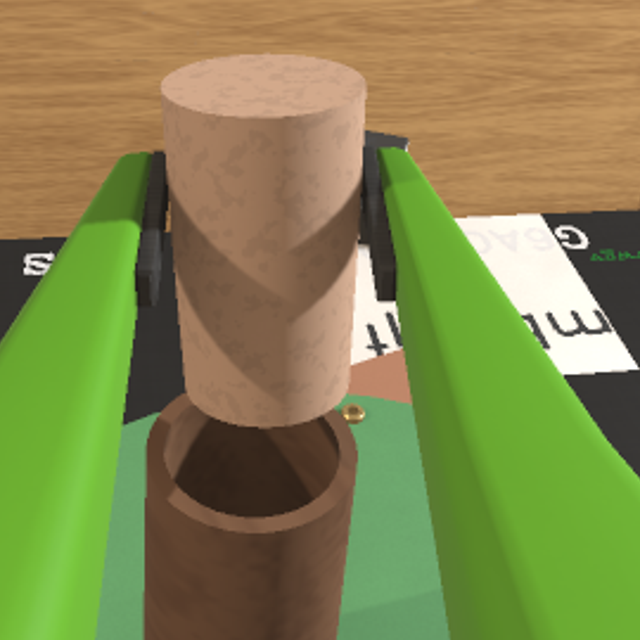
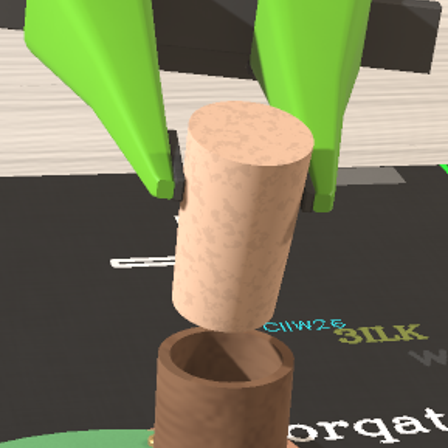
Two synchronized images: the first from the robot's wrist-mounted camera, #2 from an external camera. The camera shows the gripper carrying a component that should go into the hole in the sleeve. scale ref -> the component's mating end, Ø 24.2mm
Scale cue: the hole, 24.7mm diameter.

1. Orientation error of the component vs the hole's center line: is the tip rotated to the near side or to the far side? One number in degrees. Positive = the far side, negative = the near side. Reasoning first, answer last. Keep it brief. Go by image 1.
Tip at (267,379)
30 mm back along its center line: (264,173)
If it were straight, that would be at (280,191)
The difference has a component of 20.3 px to the far side
At about 4.23 px/mm, that's 20.3 / 4.23 = 4.8 mm
Its upper end leans asin(4.8 / 30) = 9° that way, so its tip points to the near side
Final answer: -9
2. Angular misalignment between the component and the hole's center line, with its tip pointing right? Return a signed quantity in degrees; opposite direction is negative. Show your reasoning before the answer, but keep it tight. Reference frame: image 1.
Tip at (267,379)
30 mm back along its center line: (264,173)
If it were straight, that would be at (280,191)
The difference has a component of 17.2 px left
At about 7.95 px/mm, that's 17.2 / 7.95 = 2.2 mm
Its upper end leans asin(2.2 / 30) = 4° that way, so its tip points right
Final answer: 4
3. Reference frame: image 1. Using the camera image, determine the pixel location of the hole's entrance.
(252,448)
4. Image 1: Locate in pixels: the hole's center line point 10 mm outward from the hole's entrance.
(255,393)
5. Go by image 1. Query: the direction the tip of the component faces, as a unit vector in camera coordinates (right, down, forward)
[0.00, 0.96, 0.29]
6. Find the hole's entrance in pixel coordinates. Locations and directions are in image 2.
(226,355)
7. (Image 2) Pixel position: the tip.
(223,302)
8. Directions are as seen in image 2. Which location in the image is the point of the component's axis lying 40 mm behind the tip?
(249,141)
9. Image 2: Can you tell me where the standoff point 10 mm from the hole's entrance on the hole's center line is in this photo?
(229,314)
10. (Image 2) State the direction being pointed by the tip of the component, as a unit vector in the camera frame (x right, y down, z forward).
[-0.19, 0.80, 0.57]
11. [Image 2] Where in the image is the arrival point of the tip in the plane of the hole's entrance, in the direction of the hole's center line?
(219,354)
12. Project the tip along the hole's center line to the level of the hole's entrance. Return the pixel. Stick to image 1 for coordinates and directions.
(262,450)
